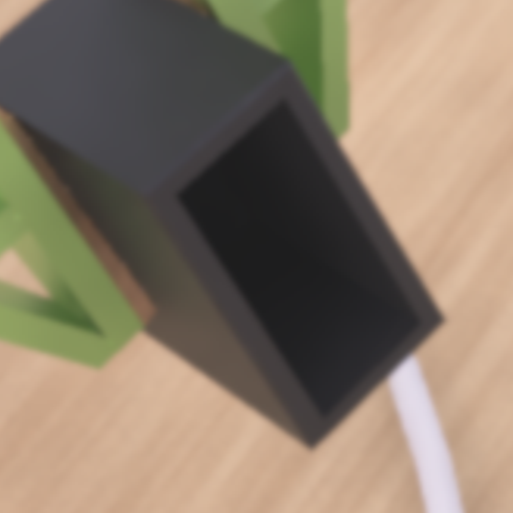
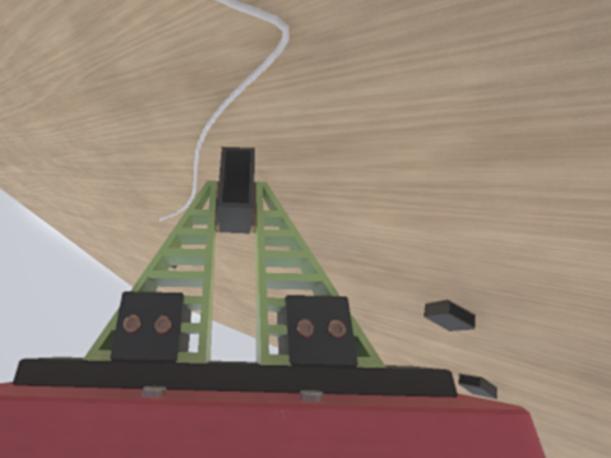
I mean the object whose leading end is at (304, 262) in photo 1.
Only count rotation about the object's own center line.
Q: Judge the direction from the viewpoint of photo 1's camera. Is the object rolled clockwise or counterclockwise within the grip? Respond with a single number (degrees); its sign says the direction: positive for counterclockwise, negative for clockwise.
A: -2

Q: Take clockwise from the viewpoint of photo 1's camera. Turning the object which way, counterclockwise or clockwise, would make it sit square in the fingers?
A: Counterclockwise

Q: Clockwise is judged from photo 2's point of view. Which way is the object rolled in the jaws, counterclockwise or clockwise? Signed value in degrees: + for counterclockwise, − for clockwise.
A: -2

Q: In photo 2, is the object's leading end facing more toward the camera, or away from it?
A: Toward

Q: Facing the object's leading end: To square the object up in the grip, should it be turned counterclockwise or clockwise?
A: Counterclockwise
